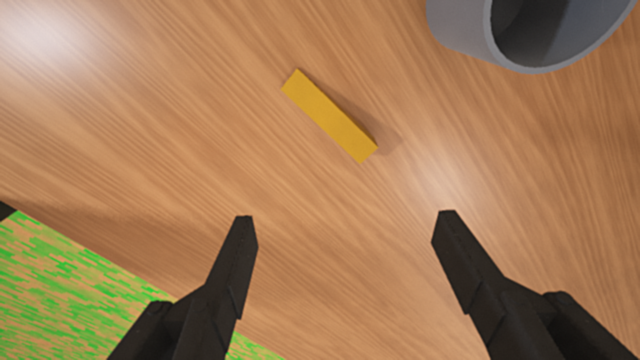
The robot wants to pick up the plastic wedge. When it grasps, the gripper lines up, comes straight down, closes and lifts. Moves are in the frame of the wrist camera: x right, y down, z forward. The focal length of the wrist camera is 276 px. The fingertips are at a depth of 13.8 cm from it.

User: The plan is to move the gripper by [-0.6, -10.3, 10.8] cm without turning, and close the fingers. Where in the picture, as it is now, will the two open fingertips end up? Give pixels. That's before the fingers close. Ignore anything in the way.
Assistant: [277, 93] and [377, 90]

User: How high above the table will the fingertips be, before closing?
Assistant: 0.7 cm

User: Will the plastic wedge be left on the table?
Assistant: Yes

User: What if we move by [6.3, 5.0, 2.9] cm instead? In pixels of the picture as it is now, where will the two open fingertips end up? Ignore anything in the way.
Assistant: [371, 304] and [518, 300]

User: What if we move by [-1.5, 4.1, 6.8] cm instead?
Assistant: [256, 269] and [375, 266]

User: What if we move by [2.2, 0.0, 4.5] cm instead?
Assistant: [304, 218] and [438, 215]

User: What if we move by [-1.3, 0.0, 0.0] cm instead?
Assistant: [229, 231] and [407, 226]
